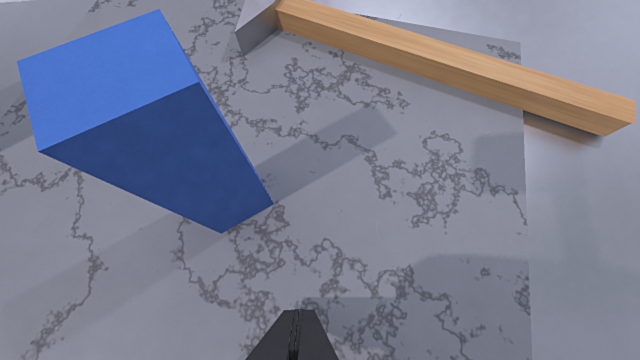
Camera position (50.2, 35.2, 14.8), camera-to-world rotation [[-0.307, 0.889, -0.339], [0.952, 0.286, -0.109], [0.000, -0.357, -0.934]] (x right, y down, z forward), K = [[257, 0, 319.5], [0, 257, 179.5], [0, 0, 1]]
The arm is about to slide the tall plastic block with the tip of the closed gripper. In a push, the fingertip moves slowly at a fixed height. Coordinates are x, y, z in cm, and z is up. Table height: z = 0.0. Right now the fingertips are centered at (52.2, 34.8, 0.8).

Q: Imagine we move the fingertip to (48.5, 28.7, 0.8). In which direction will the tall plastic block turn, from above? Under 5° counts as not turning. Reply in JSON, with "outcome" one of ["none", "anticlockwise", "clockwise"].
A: {"outcome": "clockwise"}

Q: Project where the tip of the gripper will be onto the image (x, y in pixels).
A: (217, 207)

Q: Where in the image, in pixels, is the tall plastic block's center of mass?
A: (202, 164)

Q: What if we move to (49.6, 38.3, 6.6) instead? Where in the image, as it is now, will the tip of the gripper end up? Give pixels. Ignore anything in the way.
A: (426, 290)
